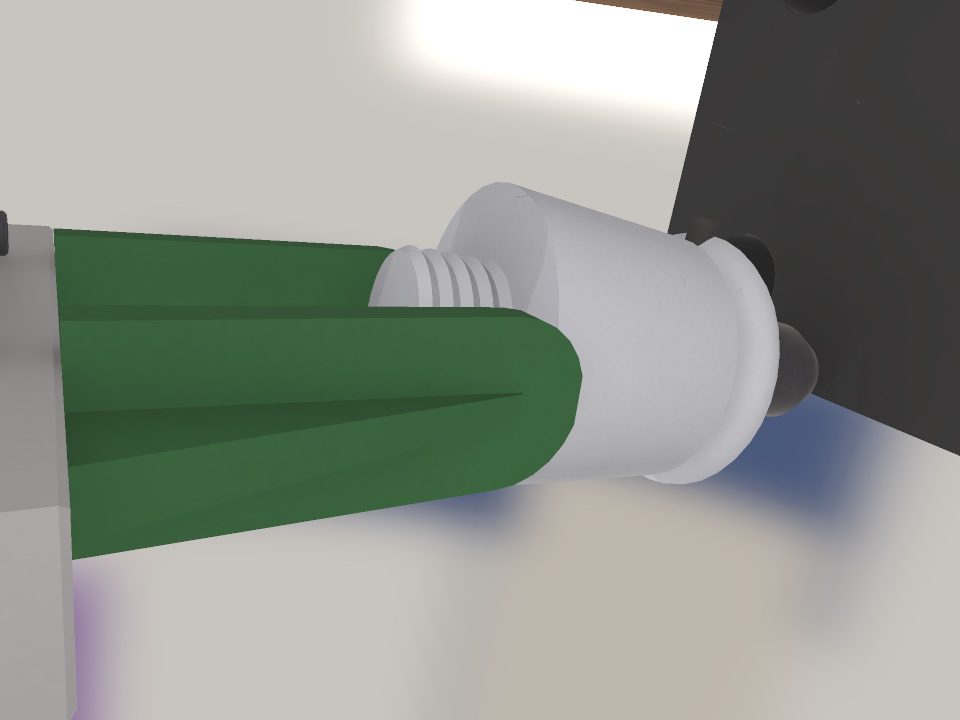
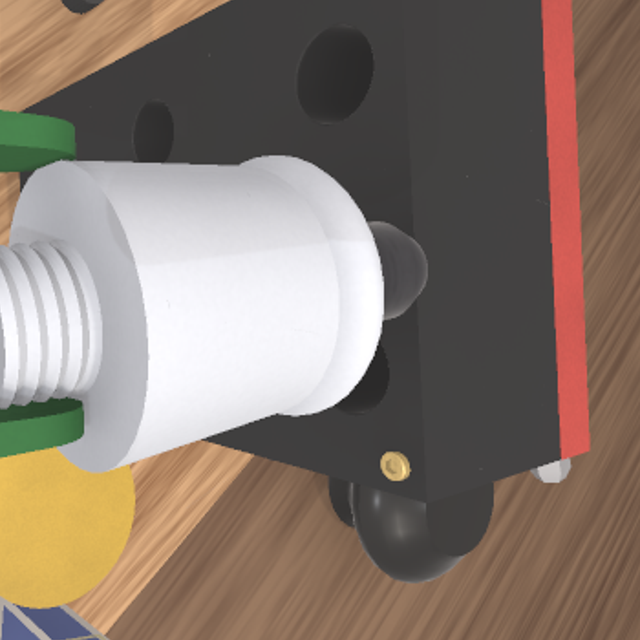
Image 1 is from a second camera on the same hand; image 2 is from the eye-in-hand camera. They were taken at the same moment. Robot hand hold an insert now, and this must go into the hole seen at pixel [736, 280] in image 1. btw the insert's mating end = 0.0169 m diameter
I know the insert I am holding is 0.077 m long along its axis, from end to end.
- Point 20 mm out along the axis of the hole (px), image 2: (269, 380)
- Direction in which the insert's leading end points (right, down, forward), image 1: [0.88, 0.09, 0.46]

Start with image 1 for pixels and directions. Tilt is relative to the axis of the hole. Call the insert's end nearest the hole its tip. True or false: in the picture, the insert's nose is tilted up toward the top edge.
False

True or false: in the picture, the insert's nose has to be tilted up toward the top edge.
True
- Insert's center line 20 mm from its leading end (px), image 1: (708, 362)
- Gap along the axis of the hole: 1.3 mm

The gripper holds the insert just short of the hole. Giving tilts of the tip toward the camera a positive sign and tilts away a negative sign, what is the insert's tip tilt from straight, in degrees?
+2°

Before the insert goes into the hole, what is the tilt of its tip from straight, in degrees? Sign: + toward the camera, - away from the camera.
+2°
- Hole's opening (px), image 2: (347, 366)
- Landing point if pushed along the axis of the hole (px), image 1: (794, 371)
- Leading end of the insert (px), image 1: (789, 371)
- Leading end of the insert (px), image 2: (397, 267)
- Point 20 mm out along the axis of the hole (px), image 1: (660, 271)

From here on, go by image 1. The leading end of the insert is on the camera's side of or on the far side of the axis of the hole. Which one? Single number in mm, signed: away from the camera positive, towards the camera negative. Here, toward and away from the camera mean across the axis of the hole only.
-15.4

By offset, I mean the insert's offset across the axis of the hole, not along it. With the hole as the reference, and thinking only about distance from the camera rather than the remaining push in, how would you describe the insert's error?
Closer to the camera than the target
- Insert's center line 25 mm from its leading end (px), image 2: (286, 284)
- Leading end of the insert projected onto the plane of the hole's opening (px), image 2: (402, 267)

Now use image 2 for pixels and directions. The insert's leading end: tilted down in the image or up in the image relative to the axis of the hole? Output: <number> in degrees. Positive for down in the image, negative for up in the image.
-2

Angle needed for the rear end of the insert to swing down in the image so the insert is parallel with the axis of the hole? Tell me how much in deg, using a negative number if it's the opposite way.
-2
